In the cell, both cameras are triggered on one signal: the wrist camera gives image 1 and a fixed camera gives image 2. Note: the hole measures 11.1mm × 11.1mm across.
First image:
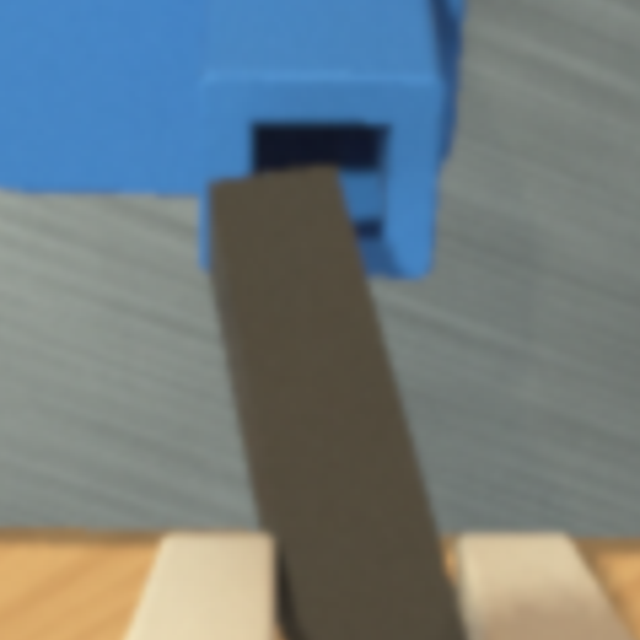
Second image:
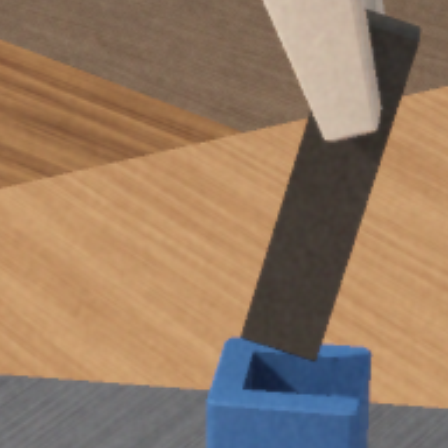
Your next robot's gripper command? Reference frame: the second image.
Swing the held part's tail end 16° to the left and 9° nearer to the camera, pivoting on its tip. Shift the held part 1 mm to the right and 4 mm further from the camera. Then slide it straight in.
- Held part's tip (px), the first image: [269, 214]
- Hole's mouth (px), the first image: [319, 181]
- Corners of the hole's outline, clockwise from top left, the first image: [250, 120], [391, 122], [384, 239], [248, 237]
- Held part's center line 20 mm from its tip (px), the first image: [321, 430]
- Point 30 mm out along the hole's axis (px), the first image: [328, 429]
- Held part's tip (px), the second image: [280, 340]
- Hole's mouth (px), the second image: [290, 373]
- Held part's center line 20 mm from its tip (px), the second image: [328, 188]
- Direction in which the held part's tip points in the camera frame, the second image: [-0.30, 0.87, 0.39]
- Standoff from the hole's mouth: 6 mm
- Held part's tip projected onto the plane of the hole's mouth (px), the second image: [279, 386]
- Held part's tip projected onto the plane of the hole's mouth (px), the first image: [270, 169]
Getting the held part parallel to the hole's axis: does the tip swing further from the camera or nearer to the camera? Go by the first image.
Further
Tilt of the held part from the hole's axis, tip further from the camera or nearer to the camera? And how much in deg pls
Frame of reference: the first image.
15° nearer
